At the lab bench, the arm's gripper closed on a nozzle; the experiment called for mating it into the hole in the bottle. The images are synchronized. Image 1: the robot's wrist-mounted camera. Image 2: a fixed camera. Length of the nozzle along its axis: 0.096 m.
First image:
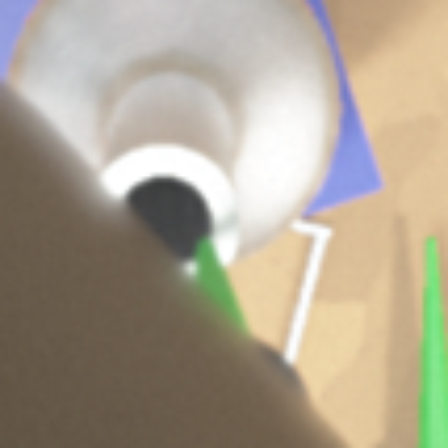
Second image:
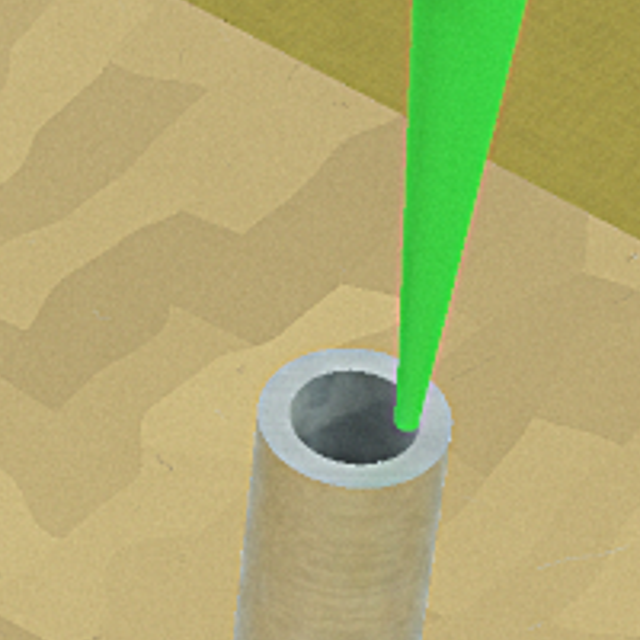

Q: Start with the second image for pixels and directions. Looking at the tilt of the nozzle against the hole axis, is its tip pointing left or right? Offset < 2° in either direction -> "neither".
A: neither

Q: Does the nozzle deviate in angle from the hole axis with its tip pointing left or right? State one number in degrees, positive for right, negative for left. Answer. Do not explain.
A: 0

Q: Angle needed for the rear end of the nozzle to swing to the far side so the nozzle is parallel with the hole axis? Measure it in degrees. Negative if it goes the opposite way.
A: 1

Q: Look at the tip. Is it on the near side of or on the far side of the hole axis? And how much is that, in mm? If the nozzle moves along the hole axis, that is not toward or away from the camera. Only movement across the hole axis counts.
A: 2.7 mm to the near side

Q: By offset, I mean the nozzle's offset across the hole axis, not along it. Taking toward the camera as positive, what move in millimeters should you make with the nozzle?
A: -2.7 mm

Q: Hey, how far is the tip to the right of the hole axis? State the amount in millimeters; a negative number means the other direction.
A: 4.2

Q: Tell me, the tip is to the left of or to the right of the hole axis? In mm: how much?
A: 4.2 mm right

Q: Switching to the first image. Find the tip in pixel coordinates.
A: (208,247)

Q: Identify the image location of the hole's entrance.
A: (163,223)

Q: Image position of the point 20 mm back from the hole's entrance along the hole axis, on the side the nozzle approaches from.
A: (159,270)

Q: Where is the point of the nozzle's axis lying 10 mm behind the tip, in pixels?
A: (209,272)

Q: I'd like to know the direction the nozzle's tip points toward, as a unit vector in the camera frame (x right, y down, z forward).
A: [-0.01, -0.32, 0.95]

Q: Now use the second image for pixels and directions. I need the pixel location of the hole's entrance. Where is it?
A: (354,417)

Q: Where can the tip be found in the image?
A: (407,422)

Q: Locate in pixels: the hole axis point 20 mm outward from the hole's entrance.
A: (377,239)

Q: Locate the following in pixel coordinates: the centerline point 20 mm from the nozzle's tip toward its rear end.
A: (433,244)

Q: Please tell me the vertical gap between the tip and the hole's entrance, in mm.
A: 3.0

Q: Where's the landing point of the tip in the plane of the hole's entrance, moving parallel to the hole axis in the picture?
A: (403,448)

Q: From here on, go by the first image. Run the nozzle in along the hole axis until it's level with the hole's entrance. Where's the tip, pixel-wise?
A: (207,241)
